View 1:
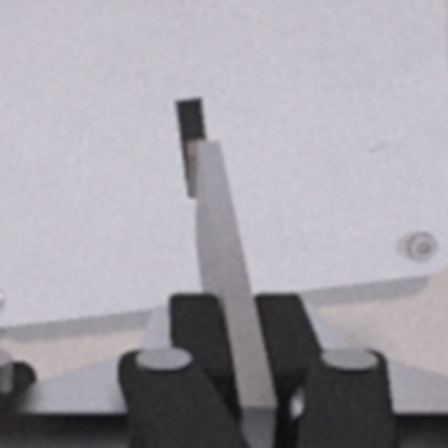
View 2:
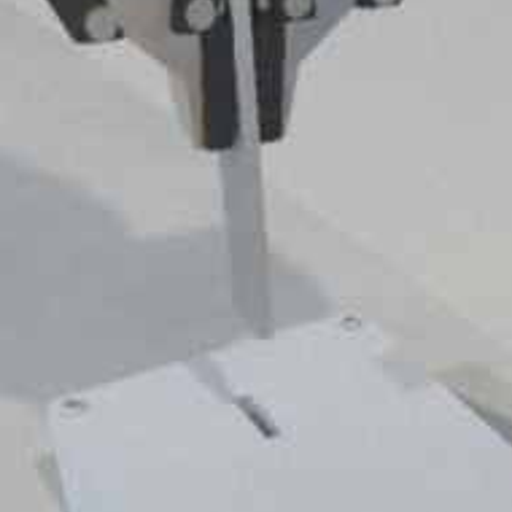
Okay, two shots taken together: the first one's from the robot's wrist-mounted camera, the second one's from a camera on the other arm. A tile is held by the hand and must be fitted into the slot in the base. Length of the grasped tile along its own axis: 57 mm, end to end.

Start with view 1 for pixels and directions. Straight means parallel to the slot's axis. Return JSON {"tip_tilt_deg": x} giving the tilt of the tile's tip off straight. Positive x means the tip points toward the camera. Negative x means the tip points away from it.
{"tip_tilt_deg": 6}
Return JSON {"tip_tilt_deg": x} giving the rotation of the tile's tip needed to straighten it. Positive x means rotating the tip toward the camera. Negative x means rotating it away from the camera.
{"tip_tilt_deg": -6}
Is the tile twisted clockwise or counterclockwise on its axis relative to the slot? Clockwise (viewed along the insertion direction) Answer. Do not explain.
clockwise
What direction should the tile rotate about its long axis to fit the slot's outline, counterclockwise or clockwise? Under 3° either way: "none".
counterclockwise
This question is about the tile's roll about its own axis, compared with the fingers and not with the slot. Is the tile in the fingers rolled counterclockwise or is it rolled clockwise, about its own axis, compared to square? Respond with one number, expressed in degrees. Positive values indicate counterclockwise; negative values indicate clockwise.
0
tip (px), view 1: (207, 191)
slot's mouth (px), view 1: (194, 149)
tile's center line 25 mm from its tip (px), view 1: (223, 286)
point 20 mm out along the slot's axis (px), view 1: (199, 193)
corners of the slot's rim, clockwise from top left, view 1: (174, 101), (201, 97), (213, 196), (187, 200)
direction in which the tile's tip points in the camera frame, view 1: [-0.02, -0.44, 0.90]
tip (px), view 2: (253, 323)
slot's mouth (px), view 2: (257, 415)
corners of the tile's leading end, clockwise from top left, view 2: (234, 310), (248, 306), (274, 338), (259, 341)
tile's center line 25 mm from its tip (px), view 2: (242, 194)
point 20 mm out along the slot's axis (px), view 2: (255, 334)
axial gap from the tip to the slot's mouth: 23.4 mm
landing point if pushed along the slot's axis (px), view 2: (256, 419)
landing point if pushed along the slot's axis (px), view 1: (200, 140)
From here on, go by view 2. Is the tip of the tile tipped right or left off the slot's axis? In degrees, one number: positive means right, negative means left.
4
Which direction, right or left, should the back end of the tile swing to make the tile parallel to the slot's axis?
right
